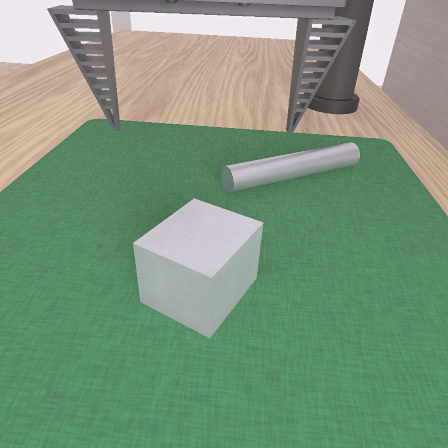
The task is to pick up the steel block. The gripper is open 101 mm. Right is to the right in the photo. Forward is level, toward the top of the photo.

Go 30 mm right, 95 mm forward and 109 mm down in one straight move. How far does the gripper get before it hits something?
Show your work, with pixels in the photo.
Path of the gripper's tip: [205, 130] to [238, 204]
Height above the table: 99 mm to -10 mm
After 136 mm, a finger hits the table at [289, 198].
Answer: About 136 mm
